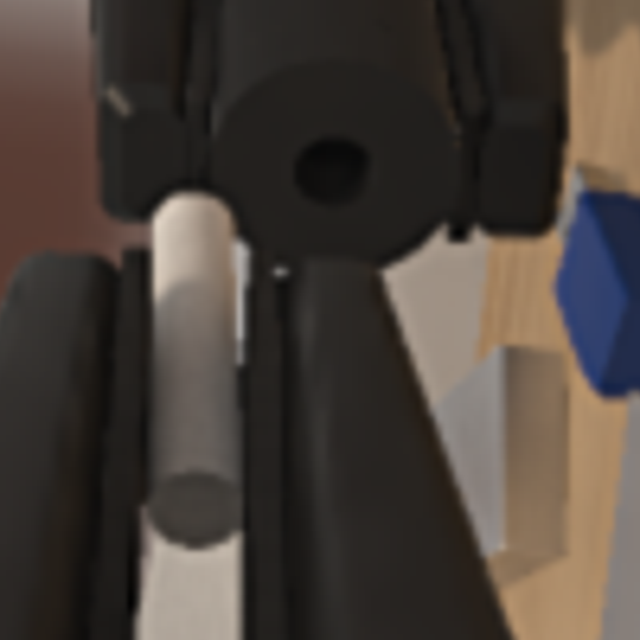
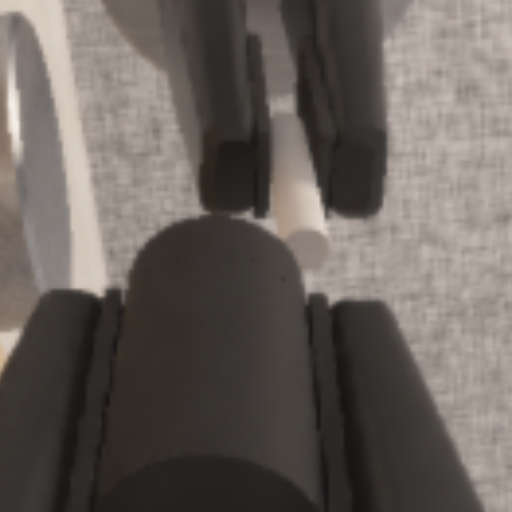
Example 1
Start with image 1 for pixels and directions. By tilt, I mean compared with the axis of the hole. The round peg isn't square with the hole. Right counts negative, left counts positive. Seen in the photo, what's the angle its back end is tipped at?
-2.7°

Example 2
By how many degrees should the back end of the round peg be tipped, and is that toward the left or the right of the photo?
2.7°, toward the left.

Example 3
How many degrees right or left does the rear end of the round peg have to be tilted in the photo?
2.7° left.

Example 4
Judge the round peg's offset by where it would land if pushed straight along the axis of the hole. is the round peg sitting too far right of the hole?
no

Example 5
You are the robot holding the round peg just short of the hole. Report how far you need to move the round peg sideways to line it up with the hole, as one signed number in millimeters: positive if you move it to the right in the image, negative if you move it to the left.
+10.2 mm

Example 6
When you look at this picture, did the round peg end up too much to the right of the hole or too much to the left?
left
